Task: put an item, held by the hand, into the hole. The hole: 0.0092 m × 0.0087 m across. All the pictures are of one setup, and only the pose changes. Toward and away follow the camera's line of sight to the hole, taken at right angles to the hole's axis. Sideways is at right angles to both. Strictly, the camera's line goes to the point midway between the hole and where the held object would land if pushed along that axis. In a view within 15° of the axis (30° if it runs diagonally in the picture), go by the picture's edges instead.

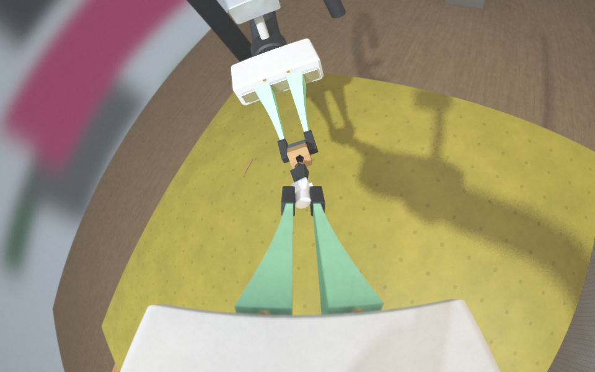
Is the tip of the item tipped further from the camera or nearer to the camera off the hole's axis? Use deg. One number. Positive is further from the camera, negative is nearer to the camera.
0.3

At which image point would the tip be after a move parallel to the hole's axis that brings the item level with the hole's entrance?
(298, 162)

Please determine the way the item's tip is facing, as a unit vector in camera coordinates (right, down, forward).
[-0.04, -0.42, 0.91]

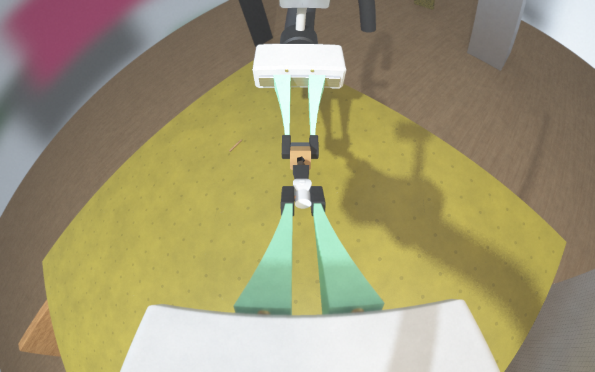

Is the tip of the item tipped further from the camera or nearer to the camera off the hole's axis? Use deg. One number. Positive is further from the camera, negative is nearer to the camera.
0.0

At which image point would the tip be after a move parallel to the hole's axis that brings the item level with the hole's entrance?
(300, 160)

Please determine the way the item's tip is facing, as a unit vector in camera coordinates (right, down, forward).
[-0.01, -0.45, 0.89]

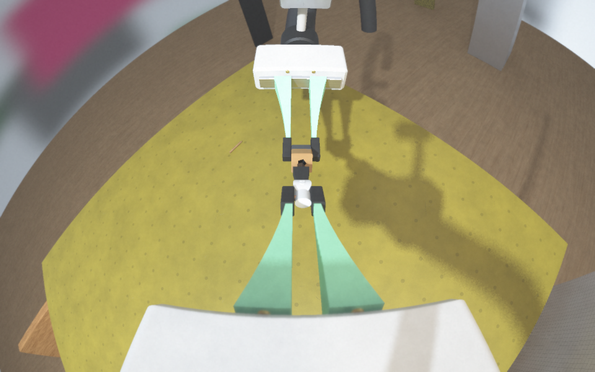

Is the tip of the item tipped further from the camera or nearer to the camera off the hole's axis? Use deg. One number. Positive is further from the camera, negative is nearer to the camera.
2.2

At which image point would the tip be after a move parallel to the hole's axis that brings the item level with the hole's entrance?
(300, 164)

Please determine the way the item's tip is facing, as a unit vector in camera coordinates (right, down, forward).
[-0.01, -0.42, 0.91]

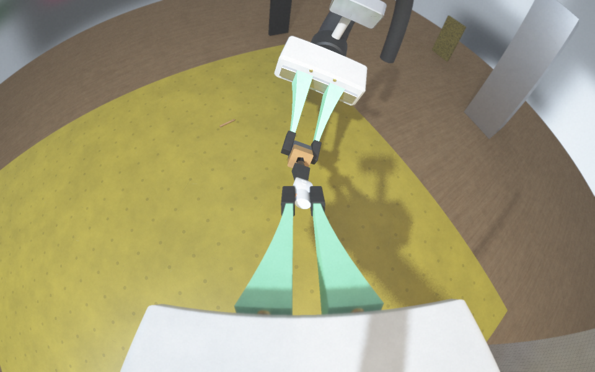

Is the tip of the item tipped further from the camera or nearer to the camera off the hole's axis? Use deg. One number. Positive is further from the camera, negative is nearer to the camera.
0.0

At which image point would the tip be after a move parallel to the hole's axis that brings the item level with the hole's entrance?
(300, 160)

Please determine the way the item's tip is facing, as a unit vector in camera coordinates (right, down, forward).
[-0.01, -0.45, 0.89]

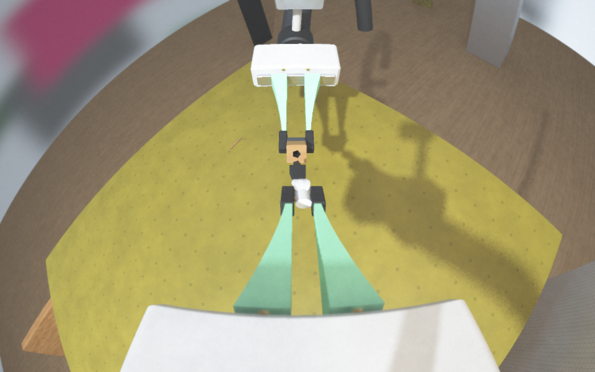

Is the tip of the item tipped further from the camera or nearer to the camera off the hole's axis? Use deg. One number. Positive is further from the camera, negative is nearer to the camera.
-0.1

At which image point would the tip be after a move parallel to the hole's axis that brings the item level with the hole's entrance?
(296, 155)

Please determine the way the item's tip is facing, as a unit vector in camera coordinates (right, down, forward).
[-0.07, -0.45, 0.89]

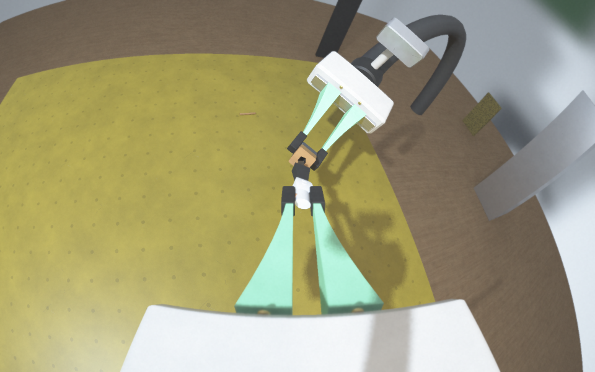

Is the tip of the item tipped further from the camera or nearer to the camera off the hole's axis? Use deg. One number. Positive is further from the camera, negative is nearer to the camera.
-3.3

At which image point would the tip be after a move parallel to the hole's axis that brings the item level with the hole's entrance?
(302, 160)

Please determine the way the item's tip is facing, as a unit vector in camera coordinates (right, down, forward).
[-0.01, -0.45, 0.89]

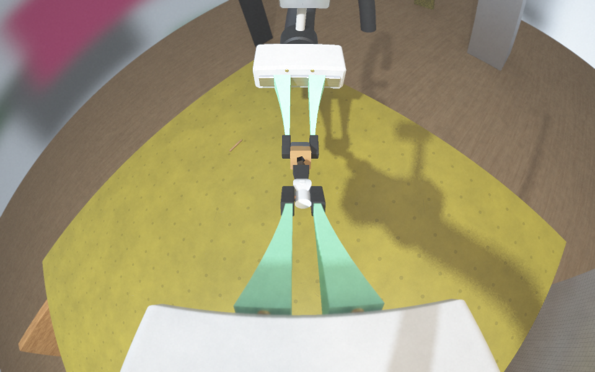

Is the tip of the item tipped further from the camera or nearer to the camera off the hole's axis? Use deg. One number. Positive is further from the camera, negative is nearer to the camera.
0.0

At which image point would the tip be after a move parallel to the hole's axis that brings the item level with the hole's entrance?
(300, 160)

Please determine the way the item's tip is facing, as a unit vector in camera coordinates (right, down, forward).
[-0.01, -0.45, 0.89]

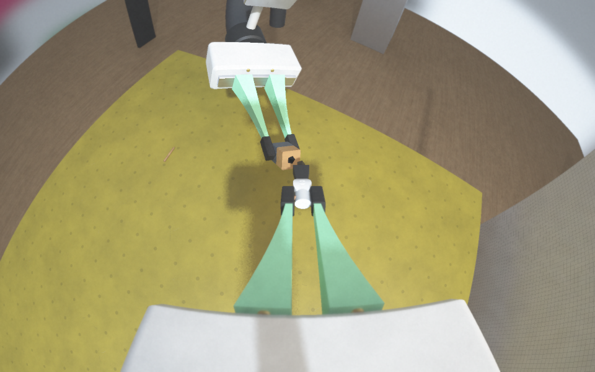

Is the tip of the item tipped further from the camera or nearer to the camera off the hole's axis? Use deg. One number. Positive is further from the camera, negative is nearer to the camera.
22.6

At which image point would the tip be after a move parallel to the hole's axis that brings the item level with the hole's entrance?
(291, 156)

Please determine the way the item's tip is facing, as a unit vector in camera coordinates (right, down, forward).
[-0.01, -0.45, 0.89]
